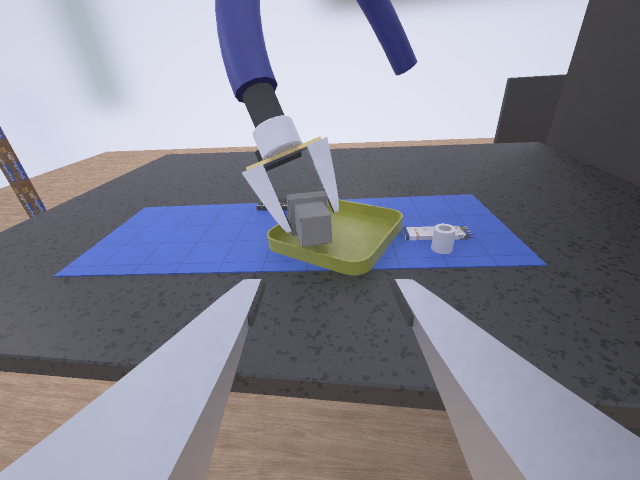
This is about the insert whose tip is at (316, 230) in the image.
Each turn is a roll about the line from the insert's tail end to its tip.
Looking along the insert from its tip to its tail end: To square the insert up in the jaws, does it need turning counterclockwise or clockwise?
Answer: counterclockwise
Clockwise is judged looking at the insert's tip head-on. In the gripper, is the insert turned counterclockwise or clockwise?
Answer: clockwise
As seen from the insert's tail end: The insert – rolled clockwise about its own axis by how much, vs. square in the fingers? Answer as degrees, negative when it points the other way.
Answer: -17.6
